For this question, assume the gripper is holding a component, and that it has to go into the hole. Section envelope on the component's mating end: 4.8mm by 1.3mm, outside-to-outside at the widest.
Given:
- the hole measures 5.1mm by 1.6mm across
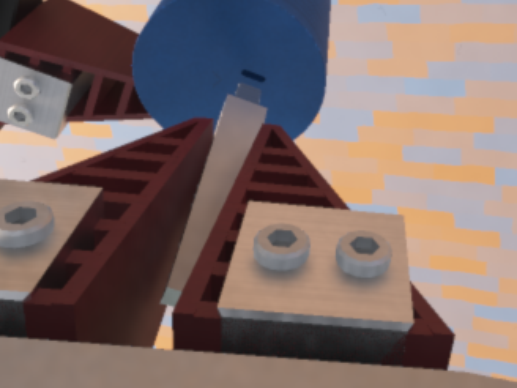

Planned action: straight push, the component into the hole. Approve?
Yes. It's lined up and straight, so push it straight in.
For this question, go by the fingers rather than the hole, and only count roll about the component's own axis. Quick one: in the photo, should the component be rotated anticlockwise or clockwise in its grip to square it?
It should be rotated anticlockwise in its grip.
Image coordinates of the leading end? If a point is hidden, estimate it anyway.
(250, 88)
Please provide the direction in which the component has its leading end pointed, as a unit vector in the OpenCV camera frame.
[-0.04, -0.50, 0.86]
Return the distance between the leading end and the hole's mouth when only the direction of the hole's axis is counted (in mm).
5.0 mm
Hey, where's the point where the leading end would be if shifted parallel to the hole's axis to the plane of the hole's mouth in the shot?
(253, 76)
